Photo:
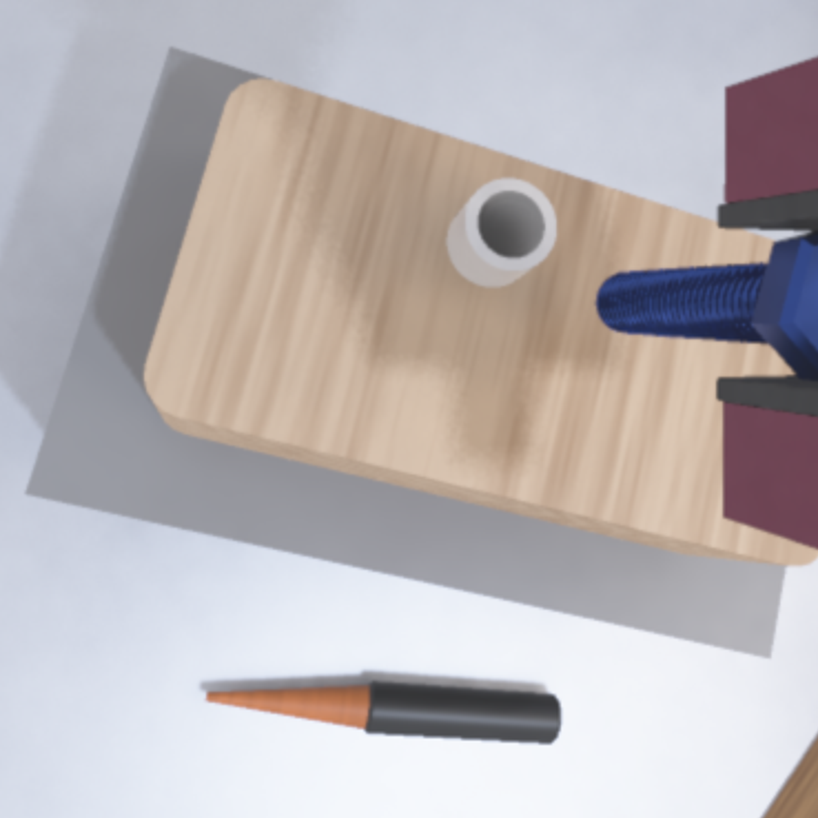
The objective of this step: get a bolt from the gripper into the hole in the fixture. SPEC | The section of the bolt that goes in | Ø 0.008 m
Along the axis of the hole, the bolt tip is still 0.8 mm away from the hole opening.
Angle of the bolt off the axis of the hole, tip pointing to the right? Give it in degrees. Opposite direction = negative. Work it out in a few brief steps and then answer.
Tip at [623, 302]
30 mm back along its center line: [729, 303]
If it were straight, that would be at [726, 252]
The difference has a component of 3.9 px to the right
At about 9.04 px/mm, that's 3.9 / 9.04 = 0.4 mm
Its back end leans asin(0.4 / 30) = 1° that way, so its tip points to the left
Answer: -1
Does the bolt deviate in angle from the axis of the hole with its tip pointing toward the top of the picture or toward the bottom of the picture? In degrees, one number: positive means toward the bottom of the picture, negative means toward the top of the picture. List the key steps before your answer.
Tip at [623, 302]
30 mm back along its center line: [729, 303]
If it were straight, that would be at [726, 252]
The difference has a component of 49.3 px toward the bottom of the picture
At about 9.68 px/mm, that's 49.3 / 9.68 = 5.1 mm
Its back end leans asin(5.1 / 30) = 10° that way, so its tip points toward the top of the picture
Answer: -10
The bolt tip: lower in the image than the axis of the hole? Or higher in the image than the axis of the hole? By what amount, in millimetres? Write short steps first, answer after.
Tip at [623, 302], hole at [511, 224]
Gap along the axis ≈ 0.8 mm
Pushed straight in, it lands at [621, 303]
Its miss has a component of 72.5 px toward the bottom of the picture
Scale that way ≈ 7.75 px/mm
Offset = 72.5 / 7.75 = 9.4 mm
Answer: Lower, 9.4 mm
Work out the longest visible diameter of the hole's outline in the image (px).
70 px
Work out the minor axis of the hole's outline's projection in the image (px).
65 px
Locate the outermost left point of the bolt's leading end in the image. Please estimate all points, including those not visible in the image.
[595, 301]
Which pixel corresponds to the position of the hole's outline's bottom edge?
[511, 258]
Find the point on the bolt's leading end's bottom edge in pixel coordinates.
[621, 332]
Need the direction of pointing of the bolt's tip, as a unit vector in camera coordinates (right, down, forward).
[-0.29, -0.02, 0.96]
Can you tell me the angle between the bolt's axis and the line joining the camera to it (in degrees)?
21 deg
